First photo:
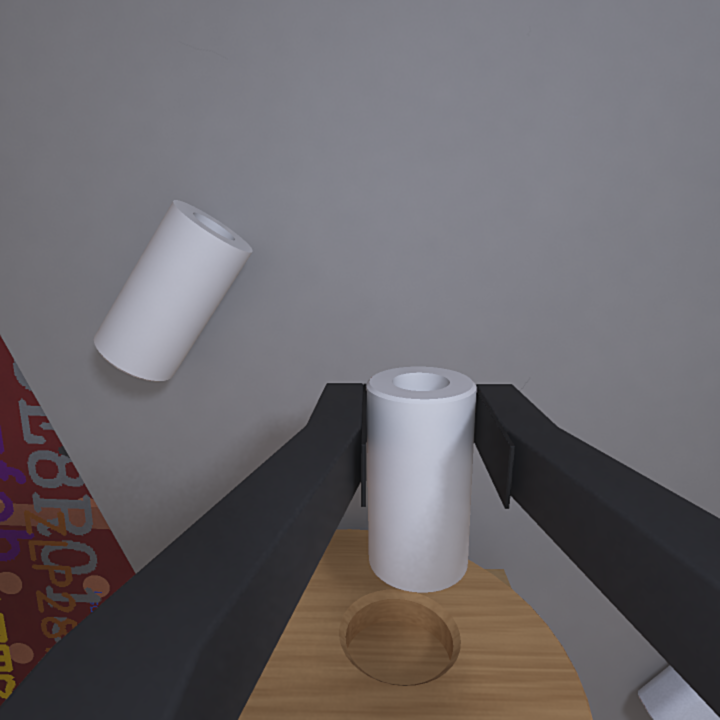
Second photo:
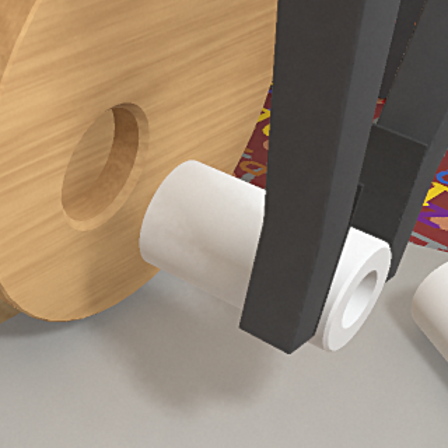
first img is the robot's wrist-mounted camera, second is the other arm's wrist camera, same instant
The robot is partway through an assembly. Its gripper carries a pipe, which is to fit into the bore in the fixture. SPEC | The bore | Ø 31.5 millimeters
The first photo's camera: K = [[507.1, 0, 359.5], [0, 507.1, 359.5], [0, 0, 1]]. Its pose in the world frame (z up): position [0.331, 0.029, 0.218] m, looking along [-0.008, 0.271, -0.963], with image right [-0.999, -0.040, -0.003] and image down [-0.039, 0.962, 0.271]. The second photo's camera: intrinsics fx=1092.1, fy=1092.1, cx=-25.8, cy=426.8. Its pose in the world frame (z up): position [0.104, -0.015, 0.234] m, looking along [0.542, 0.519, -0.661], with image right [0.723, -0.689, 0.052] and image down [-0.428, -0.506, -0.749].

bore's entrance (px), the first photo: [399, 632]
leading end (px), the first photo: [417, 557]
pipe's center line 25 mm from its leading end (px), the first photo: [419, 477]
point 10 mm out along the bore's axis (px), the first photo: [401, 603]
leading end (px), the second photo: [172, 212]
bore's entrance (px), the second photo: [106, 168]
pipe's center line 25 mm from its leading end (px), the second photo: [258, 252]
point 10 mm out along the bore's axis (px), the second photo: [135, 183]
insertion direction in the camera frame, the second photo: [-0.70, -0.50, 0.51]
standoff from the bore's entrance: 25.4 mm
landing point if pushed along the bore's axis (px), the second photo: [96, 174]
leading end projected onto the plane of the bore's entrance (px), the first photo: [413, 631]
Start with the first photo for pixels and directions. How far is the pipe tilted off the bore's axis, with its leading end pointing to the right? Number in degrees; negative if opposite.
2.3
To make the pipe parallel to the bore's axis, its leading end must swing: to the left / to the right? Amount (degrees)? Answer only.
2.3° left
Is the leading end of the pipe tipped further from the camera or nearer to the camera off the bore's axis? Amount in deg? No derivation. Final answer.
0.6° further
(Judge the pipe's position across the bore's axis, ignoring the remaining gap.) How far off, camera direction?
0.9 mm too far from the camera.
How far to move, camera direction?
0.9 mm toward the camera.
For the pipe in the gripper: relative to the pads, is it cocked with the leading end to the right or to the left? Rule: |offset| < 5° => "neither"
neither
